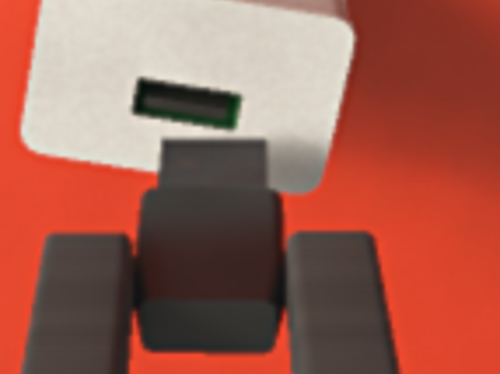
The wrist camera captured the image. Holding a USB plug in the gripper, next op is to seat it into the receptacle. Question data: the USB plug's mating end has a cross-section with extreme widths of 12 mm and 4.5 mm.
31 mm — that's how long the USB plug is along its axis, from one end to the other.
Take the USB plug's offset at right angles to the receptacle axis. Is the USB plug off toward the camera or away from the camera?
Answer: away from the camera
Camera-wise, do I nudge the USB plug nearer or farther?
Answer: nearer
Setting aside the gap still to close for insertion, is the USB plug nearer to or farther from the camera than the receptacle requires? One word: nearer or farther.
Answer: farther
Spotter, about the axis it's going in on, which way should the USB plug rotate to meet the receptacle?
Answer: Clockwise
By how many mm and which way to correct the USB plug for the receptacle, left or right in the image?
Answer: 3.2 mm left
